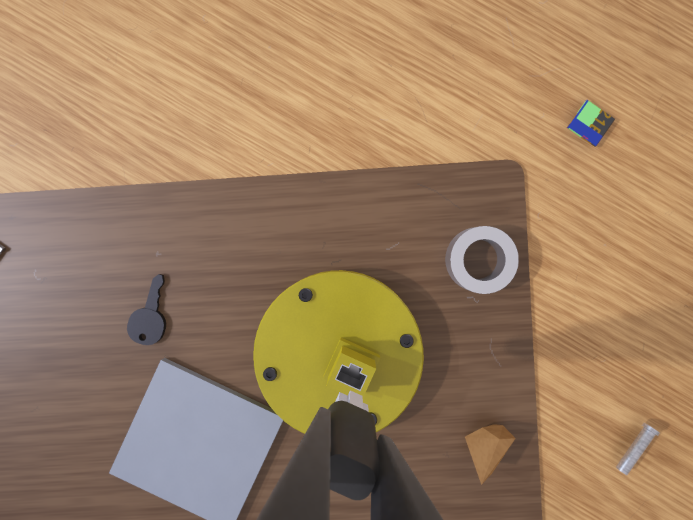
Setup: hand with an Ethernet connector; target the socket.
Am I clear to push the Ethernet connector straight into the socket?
Yes. It's lined up and straight, so slide it straight in.

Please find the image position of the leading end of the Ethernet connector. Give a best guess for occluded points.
(350, 406)

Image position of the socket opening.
(351, 377)

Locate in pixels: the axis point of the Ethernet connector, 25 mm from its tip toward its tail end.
(349, 432)

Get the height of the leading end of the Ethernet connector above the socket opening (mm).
38

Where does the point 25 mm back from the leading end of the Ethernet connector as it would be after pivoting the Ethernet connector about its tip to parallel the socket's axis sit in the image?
(349, 433)

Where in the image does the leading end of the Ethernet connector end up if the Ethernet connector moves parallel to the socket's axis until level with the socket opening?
(351, 377)
